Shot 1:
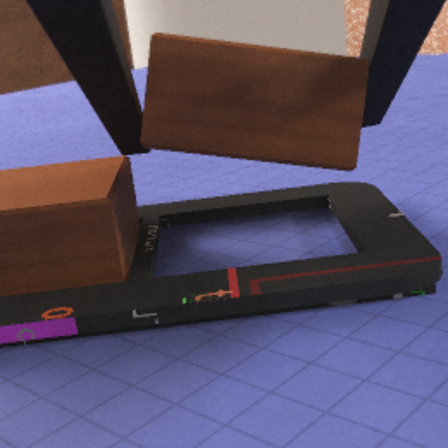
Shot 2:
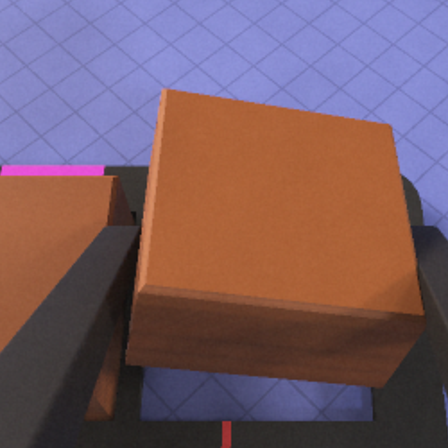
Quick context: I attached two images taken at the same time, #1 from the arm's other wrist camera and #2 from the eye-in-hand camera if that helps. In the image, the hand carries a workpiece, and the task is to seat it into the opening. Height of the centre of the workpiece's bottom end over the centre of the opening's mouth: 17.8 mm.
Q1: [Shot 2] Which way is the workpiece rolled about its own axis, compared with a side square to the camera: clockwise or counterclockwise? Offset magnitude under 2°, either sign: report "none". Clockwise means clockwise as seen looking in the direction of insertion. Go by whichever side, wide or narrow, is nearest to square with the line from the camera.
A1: Counterclockwise
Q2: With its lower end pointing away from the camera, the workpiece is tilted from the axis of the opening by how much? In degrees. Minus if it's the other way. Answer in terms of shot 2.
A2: -11
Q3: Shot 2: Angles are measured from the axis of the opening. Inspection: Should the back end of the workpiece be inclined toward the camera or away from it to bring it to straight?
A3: The back end should be inclined 11° toward the camera.
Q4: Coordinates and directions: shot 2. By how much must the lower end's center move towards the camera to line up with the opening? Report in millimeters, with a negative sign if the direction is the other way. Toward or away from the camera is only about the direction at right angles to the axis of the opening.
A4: 0
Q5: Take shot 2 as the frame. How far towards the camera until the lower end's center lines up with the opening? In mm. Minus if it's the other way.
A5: 0
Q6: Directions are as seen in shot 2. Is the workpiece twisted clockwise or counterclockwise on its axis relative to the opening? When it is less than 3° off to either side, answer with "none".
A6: none
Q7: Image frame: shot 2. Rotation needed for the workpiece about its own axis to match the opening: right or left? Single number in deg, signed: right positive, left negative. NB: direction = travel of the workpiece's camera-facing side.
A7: 0
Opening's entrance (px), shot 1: (250,231)
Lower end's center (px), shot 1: (242,158)
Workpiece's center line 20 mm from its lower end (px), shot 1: (252,71)
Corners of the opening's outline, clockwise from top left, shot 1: (159,215), (328,194), (366,251), (148,278)
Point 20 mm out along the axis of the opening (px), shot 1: (241,149)
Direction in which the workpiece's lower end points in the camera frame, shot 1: [-0.11, 0.99, 0.10]
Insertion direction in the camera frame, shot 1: [0.11, 0.95, 0.30]
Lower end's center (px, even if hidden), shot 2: (255,271)
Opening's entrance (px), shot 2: (257,308)
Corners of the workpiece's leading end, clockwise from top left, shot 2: (152,173), (352,201), (375,385), (130,362)
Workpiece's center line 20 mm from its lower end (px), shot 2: (280,204)
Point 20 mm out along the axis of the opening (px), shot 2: (255,268)
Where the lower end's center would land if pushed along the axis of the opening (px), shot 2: (257,306)
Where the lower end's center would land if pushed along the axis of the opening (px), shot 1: (250,230)
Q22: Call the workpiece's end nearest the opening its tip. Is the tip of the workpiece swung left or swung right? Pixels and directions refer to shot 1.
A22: It's swung left.
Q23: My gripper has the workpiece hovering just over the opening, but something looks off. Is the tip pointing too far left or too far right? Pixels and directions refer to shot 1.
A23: Too far left.
